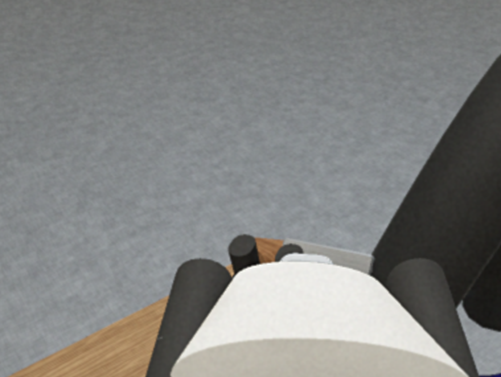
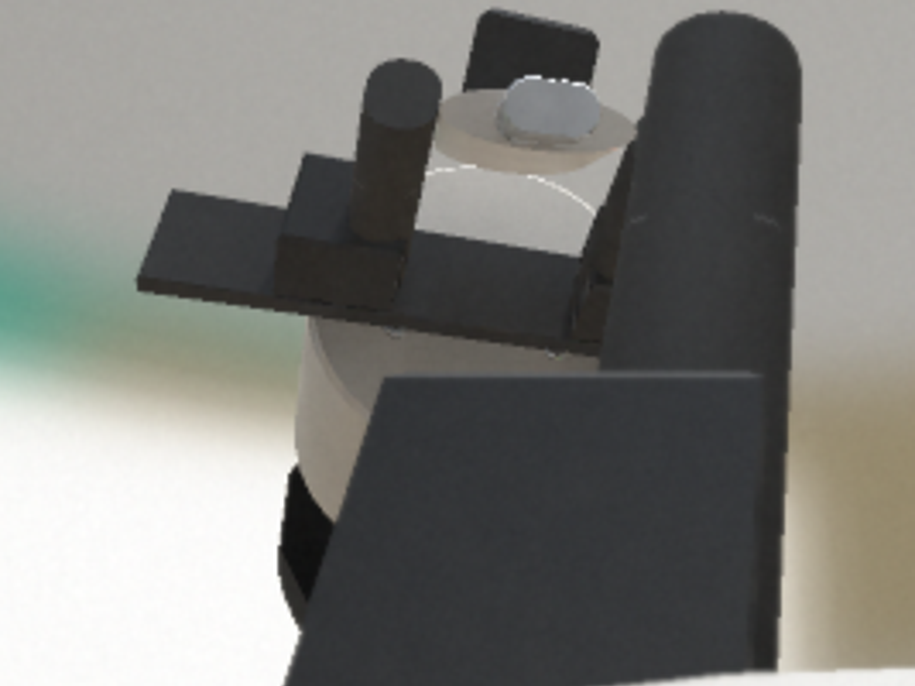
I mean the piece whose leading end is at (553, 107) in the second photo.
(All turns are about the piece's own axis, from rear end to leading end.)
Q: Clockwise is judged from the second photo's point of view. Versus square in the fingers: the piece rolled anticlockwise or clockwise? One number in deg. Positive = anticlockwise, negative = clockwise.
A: 4
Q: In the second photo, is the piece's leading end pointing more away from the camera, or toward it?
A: Toward
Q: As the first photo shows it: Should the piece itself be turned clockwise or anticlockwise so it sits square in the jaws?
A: Anticlockwise
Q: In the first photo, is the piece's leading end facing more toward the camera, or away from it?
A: Away
